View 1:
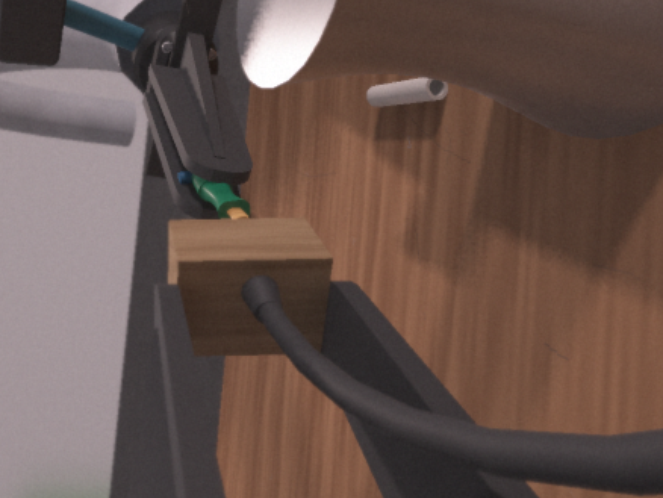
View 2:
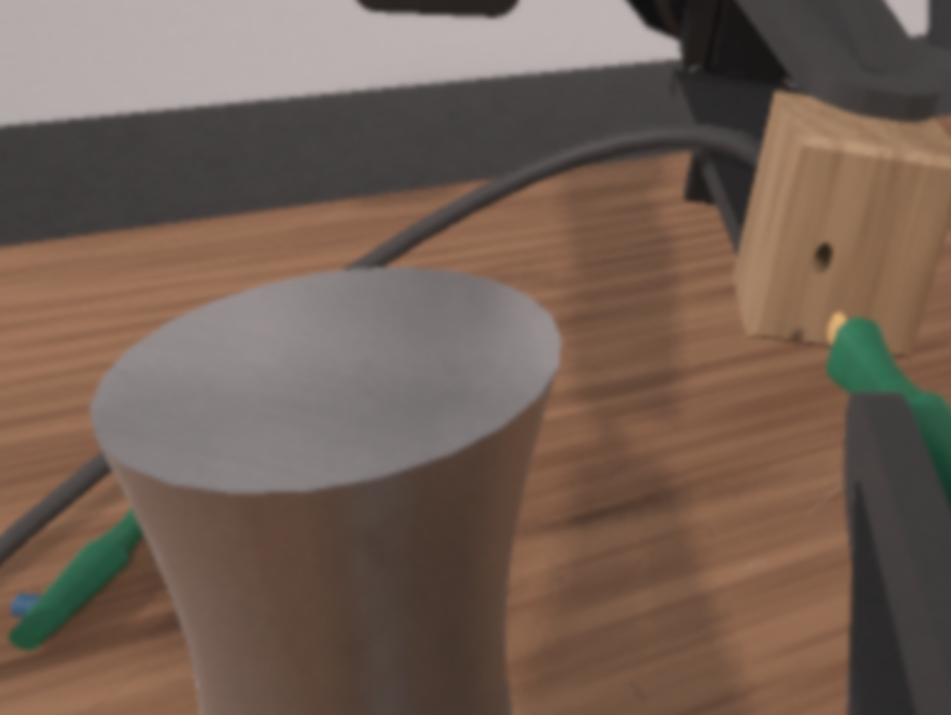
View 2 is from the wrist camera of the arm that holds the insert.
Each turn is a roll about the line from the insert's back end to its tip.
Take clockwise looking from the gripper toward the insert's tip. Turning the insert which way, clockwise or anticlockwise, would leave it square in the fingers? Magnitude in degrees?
Anticlockwise, 15°
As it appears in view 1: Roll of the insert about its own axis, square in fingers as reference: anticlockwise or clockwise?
Anticlockwise
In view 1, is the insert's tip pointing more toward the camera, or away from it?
Toward
